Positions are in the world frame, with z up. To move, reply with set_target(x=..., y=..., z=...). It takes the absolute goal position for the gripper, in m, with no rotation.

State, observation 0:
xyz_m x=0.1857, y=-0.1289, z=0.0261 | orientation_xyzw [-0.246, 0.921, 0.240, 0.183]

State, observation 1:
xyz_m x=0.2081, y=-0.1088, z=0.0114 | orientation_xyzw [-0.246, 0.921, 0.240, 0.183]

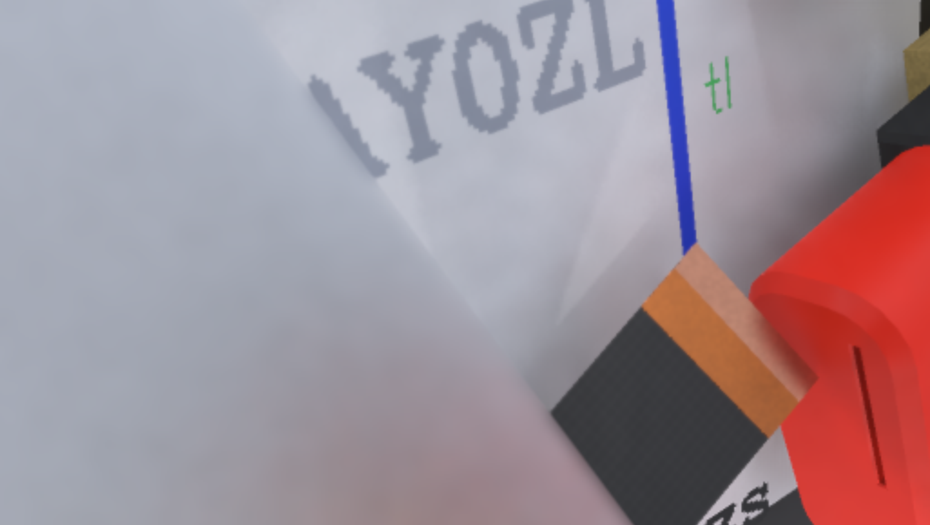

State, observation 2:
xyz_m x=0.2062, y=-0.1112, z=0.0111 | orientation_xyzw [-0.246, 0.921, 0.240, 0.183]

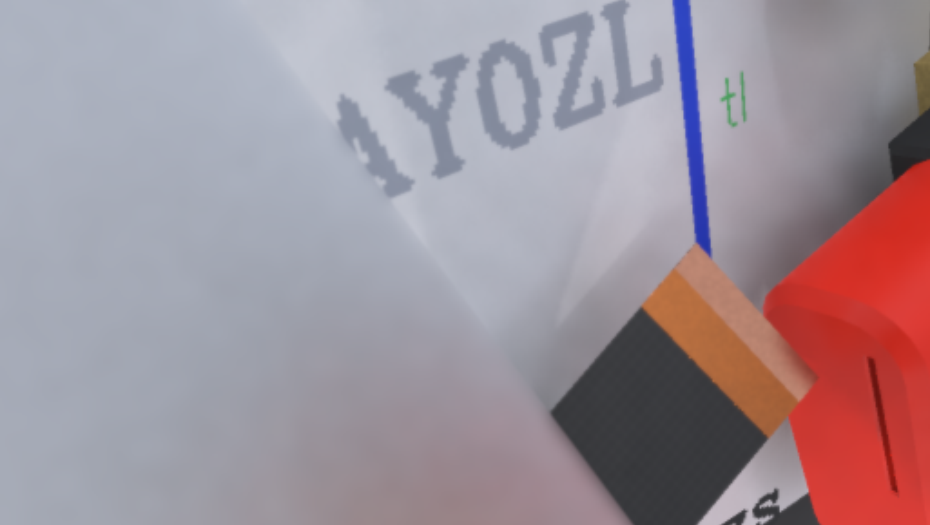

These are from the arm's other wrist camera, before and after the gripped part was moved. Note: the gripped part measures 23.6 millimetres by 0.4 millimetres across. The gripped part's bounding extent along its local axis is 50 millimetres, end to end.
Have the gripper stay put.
set_target(x=0.2062, y=-0.1112, z=0.0111)
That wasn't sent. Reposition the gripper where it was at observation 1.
set_target(x=0.2081, y=-0.1088, z=0.0114)
